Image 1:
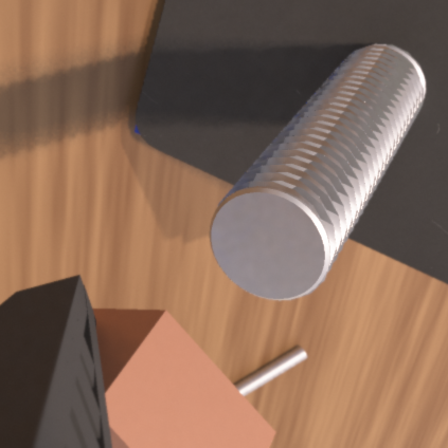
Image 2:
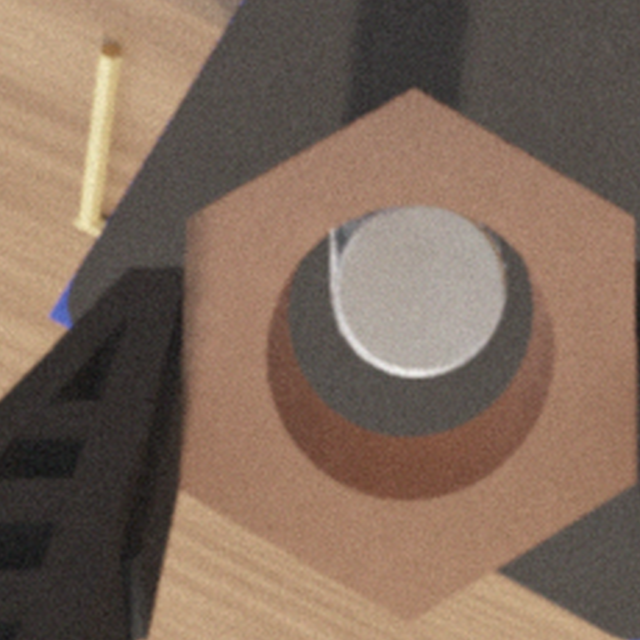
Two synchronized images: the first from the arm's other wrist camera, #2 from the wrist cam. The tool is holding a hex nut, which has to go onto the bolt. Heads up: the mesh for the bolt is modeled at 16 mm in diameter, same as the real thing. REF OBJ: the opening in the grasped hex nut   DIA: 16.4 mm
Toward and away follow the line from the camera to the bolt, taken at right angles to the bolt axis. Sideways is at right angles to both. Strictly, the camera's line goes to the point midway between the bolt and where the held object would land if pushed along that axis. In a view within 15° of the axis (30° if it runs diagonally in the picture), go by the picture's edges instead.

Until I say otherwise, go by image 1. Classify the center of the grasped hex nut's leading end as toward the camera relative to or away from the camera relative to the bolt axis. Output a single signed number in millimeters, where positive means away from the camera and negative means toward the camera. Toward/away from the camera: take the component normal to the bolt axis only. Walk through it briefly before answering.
Leading end at (134, 417), bolt at (266, 246)
Gap along the axis ≈ 30.7 mm
Pushed straight on, it lands at (243, 267)
Its miss has a component of 29.8 px away from the camera
Scale that way ≈ 6.69 px/mm
Offset = 29.8 / 6.69 = 4.5 mm
So: 4.5

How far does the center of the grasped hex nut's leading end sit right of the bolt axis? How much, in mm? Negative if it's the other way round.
-0.9

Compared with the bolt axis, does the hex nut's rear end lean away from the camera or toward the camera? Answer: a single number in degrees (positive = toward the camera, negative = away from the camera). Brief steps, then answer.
If it were straight, the hex nut would be seen about 47° from end-on
It's seen about 50° from end-on
Its rear end leans 50 - 47 = 3° away from the camera, so its leading end points toward the camera
So: -3
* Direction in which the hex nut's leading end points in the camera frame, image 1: [0.40, -0.46, 0.79]
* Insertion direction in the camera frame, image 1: [0.40, -0.41, 0.82]
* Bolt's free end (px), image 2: (421, 288)
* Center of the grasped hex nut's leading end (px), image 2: (411, 310)
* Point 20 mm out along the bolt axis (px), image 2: (439, 333)
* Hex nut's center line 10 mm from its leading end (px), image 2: (411, 339)
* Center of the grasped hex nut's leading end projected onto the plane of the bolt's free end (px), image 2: (391, 247)
